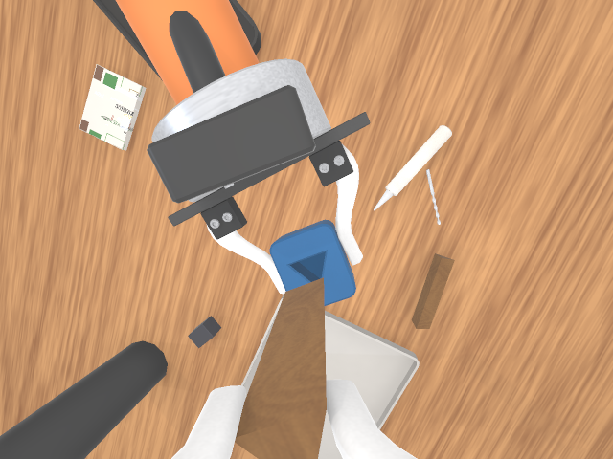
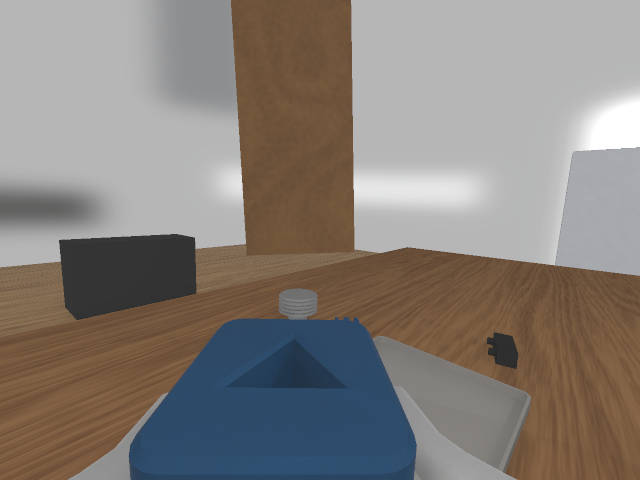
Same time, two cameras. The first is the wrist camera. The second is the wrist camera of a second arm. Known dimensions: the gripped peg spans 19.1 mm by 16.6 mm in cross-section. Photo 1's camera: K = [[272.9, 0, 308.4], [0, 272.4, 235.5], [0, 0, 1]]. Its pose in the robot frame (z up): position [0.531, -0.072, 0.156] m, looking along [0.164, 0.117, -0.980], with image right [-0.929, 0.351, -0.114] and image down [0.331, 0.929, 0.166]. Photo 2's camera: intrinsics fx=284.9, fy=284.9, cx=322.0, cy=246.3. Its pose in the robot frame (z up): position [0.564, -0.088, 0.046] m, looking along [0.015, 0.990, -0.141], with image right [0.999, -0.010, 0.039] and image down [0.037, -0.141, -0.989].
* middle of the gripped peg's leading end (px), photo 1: [308, 295]
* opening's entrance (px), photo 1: [311, 269]
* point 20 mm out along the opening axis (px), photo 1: [307, 281]
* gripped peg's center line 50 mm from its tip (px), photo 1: [300, 361]
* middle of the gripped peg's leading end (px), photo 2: [302, 249]
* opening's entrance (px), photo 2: [289, 364]
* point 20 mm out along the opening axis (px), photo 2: [291, 257]
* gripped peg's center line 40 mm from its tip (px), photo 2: [293, 28]
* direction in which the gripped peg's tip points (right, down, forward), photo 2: [0.03, 0.99, 0.13]
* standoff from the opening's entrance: 21 mm
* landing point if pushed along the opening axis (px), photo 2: [300, 347]
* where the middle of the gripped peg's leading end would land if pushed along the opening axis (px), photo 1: [312, 281]
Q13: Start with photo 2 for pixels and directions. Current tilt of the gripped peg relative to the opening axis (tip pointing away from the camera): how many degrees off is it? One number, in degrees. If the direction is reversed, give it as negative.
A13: -1
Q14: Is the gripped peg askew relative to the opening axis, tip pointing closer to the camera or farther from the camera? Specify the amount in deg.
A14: closer, 1°
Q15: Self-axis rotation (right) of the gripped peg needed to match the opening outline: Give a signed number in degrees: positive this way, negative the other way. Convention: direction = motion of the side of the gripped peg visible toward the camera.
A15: 0
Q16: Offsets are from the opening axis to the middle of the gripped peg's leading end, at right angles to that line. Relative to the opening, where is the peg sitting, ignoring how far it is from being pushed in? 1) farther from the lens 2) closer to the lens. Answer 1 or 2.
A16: 1
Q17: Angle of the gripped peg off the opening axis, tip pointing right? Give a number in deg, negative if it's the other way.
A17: 3
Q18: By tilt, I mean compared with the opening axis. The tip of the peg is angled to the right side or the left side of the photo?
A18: It is angled to the right side.
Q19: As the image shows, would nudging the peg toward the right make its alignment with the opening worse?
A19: Yes
